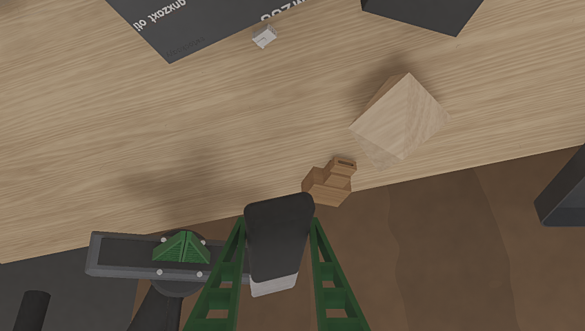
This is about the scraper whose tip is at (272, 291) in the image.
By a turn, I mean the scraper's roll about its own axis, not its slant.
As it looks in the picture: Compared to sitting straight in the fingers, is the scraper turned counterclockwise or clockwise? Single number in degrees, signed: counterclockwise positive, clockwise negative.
14

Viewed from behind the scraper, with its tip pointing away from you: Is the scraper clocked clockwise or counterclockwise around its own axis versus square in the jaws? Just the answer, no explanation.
counterclockwise

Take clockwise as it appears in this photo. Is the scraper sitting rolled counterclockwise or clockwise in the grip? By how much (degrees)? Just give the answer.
14 deg counterclockwise

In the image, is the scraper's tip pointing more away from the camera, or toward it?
away
